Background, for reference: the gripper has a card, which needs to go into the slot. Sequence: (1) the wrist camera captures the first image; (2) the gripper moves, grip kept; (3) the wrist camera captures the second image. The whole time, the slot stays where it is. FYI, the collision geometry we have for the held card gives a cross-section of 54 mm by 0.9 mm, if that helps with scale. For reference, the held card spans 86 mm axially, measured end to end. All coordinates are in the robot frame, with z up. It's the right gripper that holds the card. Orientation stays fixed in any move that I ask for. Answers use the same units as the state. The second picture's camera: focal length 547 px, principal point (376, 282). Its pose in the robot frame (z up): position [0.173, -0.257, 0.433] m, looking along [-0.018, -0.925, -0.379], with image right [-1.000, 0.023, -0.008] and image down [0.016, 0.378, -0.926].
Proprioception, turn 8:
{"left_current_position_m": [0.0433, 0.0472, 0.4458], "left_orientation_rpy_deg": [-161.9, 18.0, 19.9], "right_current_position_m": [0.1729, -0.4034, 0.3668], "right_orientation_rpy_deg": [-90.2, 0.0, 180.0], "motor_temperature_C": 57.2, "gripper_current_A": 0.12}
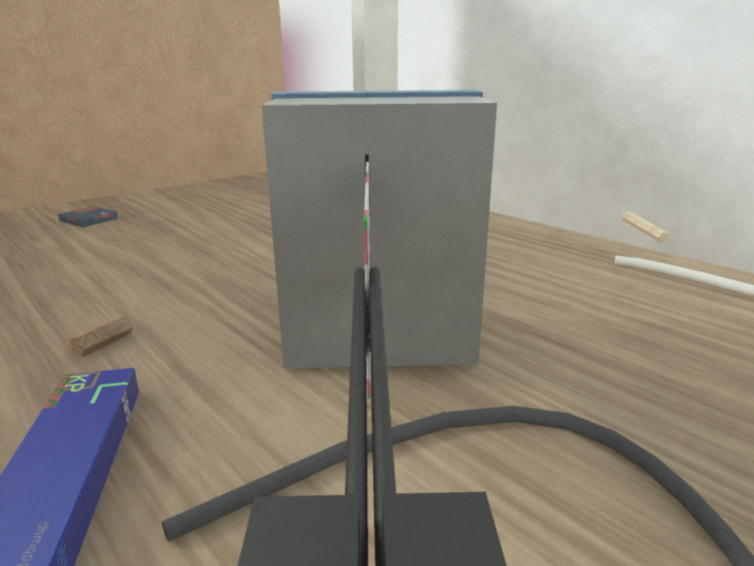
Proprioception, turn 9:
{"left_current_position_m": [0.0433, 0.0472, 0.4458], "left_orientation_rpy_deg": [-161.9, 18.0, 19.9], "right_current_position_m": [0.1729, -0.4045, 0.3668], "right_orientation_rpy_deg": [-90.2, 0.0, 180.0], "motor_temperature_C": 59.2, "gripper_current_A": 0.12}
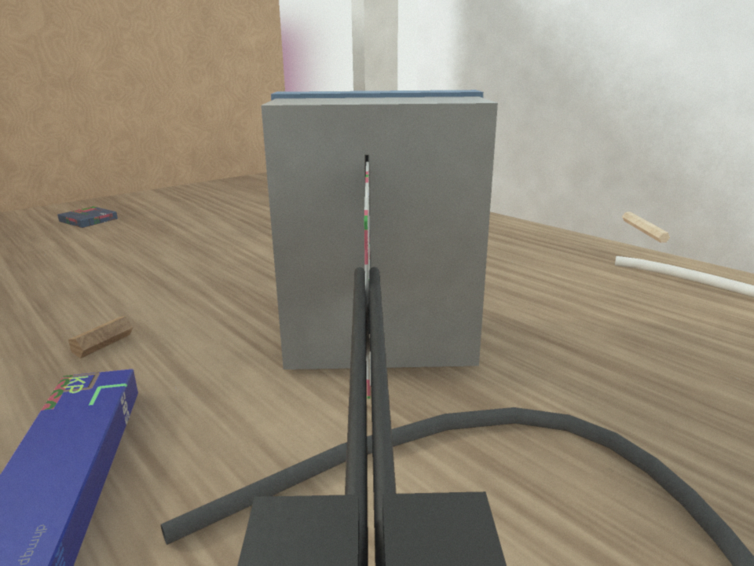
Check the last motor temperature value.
59.2 C
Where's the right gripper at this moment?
[0.1729, -0.4045, 0.3668]
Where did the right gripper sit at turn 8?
[0.1729, -0.4034, 0.3668]
